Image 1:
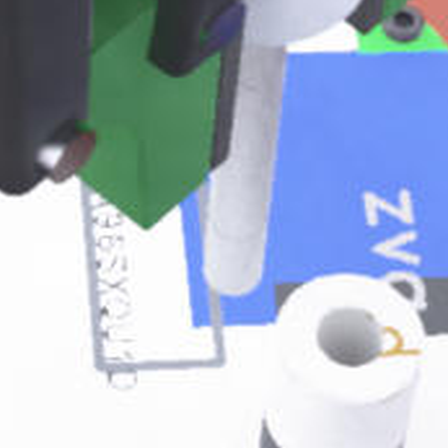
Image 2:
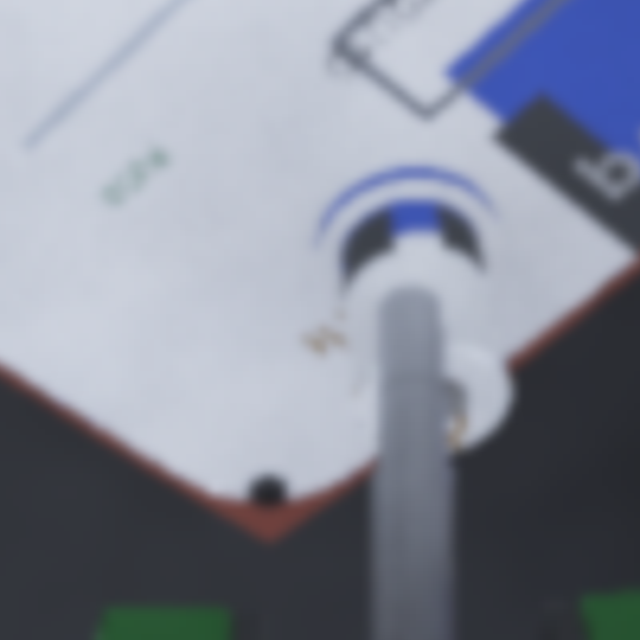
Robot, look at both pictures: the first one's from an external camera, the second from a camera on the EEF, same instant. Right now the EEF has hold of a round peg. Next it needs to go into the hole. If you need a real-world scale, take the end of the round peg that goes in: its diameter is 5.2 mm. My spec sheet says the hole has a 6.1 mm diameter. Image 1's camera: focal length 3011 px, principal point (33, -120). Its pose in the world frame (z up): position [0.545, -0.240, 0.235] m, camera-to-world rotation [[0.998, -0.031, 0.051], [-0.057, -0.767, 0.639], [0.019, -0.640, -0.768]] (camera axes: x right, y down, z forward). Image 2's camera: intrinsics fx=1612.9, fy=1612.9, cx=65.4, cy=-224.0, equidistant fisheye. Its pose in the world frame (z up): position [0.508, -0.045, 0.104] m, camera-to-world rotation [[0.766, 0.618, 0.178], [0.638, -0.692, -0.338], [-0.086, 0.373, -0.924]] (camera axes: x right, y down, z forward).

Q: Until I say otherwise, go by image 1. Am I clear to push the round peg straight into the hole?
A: No. Swing the round peg's back end 4° away from the camera, pivoting on its tip. Shift the round peg 11.1 mm right and 4.0 mm towards the camera. Then guide it straight in.
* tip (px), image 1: (232, 270)
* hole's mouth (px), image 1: (350, 335)
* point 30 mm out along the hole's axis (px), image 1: (388, 139)
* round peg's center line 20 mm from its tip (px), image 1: (244, 154)
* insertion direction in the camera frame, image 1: [-0.02, 0.64, 0.77]
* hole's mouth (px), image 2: (431, 404)
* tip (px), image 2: (409, 309)
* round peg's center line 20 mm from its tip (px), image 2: (413, 501)
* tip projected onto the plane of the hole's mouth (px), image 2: (408, 301)
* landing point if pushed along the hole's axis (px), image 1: (232, 276)

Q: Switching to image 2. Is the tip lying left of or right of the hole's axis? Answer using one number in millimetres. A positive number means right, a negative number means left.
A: -0.7

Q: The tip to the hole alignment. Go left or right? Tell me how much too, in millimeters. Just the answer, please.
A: right, 0.7 mm
